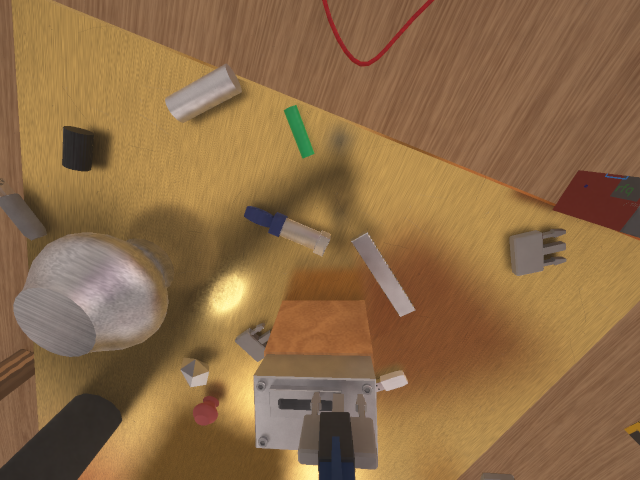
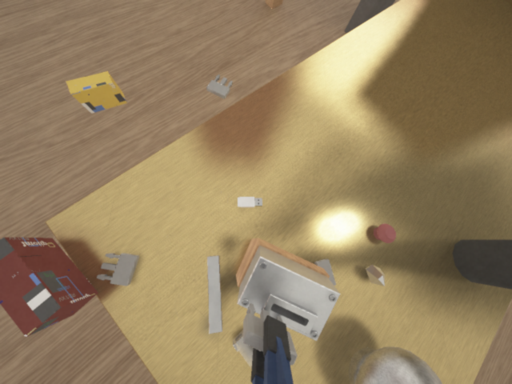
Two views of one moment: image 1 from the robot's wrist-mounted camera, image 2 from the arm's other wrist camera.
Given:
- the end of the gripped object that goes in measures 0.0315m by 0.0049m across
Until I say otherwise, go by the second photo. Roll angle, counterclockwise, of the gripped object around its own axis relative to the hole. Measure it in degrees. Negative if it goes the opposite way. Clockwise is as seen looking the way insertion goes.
0

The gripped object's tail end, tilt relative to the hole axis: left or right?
right

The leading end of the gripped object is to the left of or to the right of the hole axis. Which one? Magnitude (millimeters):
20.3 mm left

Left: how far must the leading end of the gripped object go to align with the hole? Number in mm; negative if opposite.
-20.3

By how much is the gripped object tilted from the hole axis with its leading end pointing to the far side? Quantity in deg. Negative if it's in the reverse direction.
5

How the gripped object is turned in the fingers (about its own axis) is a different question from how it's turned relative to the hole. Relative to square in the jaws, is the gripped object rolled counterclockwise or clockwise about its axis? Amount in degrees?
0°

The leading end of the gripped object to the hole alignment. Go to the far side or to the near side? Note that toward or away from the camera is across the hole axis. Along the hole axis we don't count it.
far side
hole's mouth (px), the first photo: (305, 404)
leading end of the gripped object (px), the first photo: (338, 396)
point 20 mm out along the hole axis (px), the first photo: (299, 430)
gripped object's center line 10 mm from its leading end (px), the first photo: (338, 410)
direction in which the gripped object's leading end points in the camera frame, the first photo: [0.10, -0.13, 0.99]
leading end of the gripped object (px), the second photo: (264, 312)
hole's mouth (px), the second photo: (289, 314)
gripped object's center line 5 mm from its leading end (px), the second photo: (265, 316)
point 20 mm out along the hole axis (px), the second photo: (294, 334)
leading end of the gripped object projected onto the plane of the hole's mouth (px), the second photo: (264, 311)
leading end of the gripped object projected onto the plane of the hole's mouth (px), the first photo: (338, 395)
